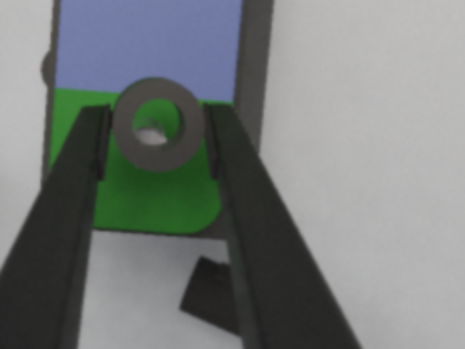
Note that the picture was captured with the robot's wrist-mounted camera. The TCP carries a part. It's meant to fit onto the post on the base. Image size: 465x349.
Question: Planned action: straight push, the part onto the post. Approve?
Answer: No. Swing the part's back end 4.1 degrees left, pivoting on its leading end. Move the part 2 mm left and 5 mm down in the image. Then slide it straight on.
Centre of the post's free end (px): (146, 148)
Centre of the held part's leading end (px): (154, 120)
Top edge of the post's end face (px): (146, 129)
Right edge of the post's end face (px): (164, 148)
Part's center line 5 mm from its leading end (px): (156, 123)
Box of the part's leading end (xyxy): [111, 76, 197, 162]
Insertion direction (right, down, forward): [-0.02, -0.09, 1.00]
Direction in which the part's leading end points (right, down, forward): [-0.09, -0.08, 0.99]
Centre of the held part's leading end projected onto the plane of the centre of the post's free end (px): (154, 119)
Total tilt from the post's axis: 4.1 degrees
